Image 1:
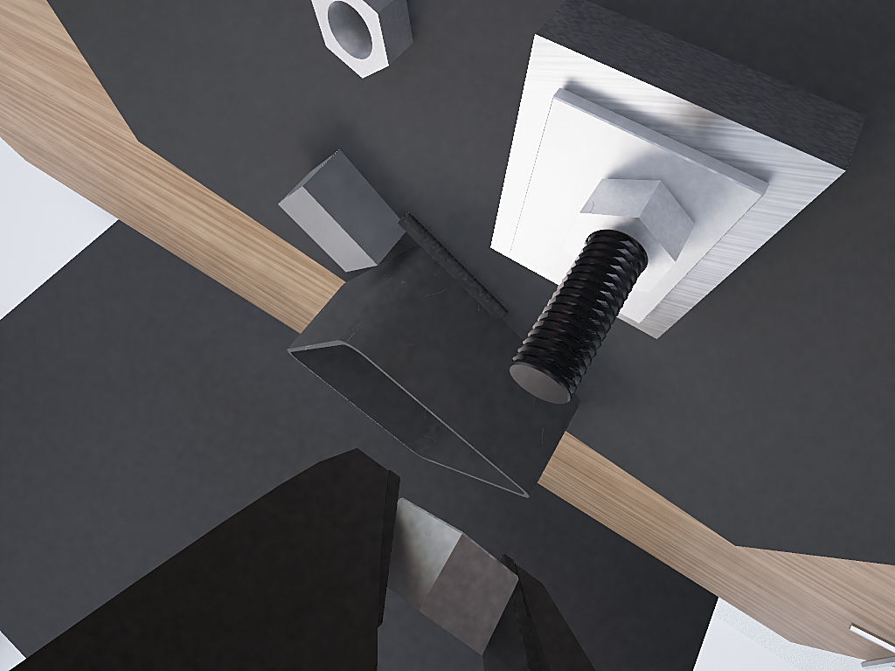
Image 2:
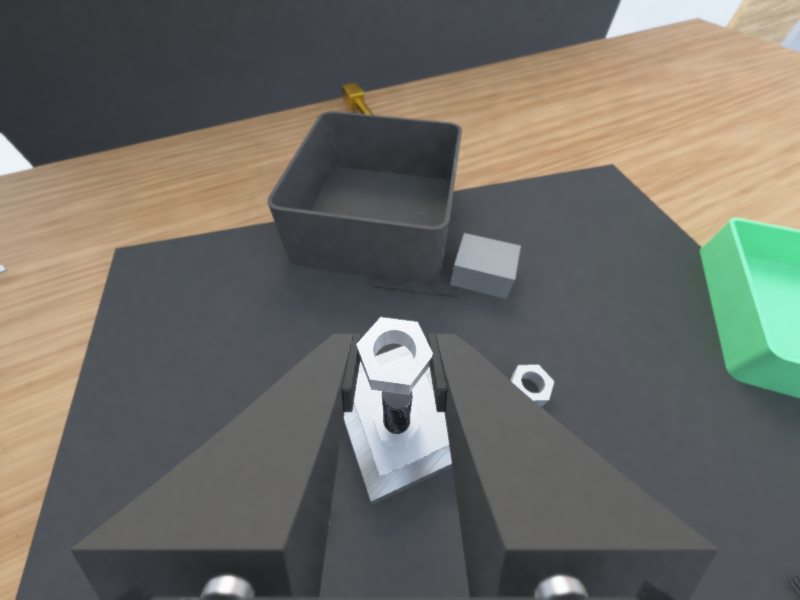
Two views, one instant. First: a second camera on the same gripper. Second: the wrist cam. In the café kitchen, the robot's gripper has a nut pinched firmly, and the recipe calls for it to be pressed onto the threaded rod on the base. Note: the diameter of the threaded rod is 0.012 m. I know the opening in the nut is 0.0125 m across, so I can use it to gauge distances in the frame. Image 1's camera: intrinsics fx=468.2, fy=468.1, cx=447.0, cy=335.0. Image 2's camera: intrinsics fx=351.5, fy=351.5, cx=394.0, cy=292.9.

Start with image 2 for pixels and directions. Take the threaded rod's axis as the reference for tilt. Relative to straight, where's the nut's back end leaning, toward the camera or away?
It's leaning toward the camera.
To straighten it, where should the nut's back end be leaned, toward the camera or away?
It should be leaned away from the camera.
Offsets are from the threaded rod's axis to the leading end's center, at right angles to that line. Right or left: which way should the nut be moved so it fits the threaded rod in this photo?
right
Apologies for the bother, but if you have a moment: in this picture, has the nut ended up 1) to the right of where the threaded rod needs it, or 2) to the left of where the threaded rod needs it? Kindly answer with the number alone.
2
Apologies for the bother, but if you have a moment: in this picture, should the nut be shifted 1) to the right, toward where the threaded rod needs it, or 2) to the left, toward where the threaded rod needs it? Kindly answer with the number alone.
1
